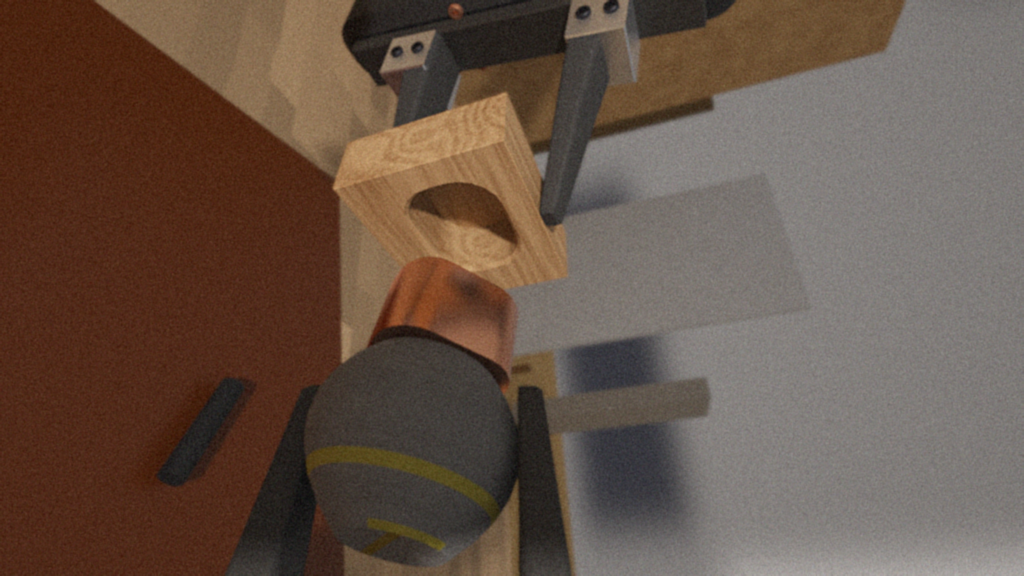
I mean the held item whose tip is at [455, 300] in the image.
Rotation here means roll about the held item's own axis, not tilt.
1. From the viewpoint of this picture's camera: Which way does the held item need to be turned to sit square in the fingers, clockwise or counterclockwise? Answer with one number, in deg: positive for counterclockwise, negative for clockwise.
32
